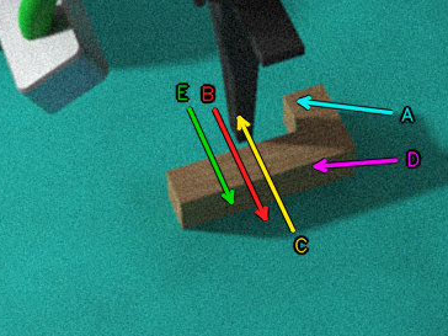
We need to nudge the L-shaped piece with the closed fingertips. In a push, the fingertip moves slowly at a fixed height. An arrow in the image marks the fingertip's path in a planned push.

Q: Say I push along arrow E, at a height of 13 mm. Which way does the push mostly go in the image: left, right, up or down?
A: down

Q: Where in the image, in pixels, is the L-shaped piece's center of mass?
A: (271, 162)

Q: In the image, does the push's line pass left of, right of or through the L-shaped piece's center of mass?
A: Left of it

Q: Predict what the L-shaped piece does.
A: It slides, and turns counterclockwise by about 30° (seen from above).
